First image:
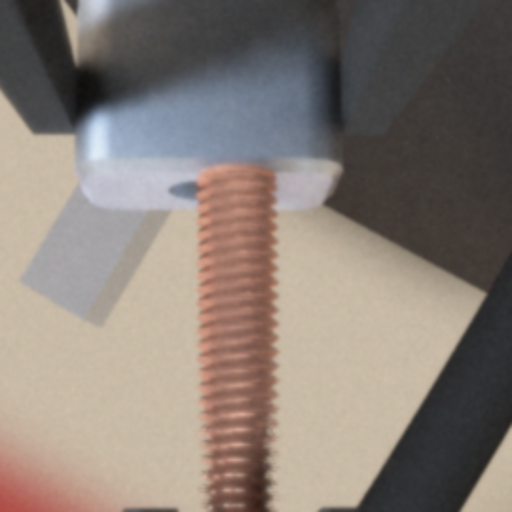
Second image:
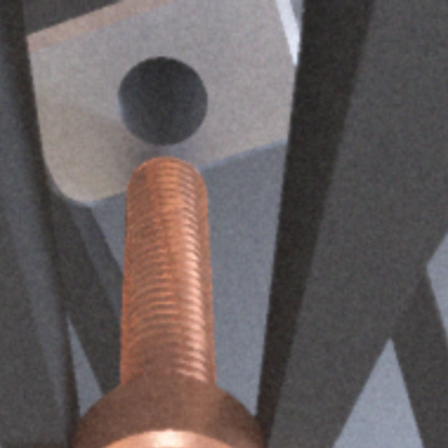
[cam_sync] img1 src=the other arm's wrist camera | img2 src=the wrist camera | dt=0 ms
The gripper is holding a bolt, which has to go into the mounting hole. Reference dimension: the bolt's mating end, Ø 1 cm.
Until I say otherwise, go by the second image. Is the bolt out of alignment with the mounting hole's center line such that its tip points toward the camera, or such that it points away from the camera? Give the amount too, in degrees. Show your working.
If it were straight, the bolt would be seen about 29° from end-on
It's seen about 29° from end-on
Its rear end leans 29 - 29 = 0°
Answer: 0 degrees
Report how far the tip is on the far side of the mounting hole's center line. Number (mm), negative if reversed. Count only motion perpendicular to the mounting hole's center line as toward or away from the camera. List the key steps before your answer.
The second image: tip at [166, 193], mounting hole at [162, 102]
The first image: tip at [237, 174], mounting hole at [208, 190]
Let g be the gap along the axis, d the offset away from the second image's camera, and s the offset to the right in the second image
s ≈ 0.3 mm
In the second image it looks 10.1 mm out along the axis: 0.43 g + 0.9 d = 10.1
In the first image it looks -2.0 mm out along the axis: 0.97 g - 0.25 d - 0.09 s = -2.0
Solving: g = 0.8 mm, d = 10.9 mm
Answer: 10.9
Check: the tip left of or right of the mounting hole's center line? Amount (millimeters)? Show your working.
Tip at [166, 193], mounting hole at [162, 102]
Gap along the axis ≈ 0.7 mm
Pushed straight in, it lands at [166, 190]
Its miss has a component of 2.8 px right
Scale that way ≈ 8.49 px/mm
Offset = 2.8 / 8.49 = 0.3 mm
Answer: Right, 0.3 mm
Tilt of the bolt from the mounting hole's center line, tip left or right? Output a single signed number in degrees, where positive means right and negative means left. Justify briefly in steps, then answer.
Tip at [166, 193]
30 mm back along its center line: [167, 338]
If it were straight, that would be at [167, 338]
The difference has a component of 0.3 px left
At about 9.41 px/mm, that's 0.3 / 9.41 = 0.0 mm
Its rear end leans asin(0.0 / 30) = 0° that way
Answer: 0
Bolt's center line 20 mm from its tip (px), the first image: [237, 338]
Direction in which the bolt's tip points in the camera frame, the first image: [0.00, -0.98, 0.20]
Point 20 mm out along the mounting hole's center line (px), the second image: [163, 191]
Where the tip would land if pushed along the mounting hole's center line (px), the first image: [236, 168]
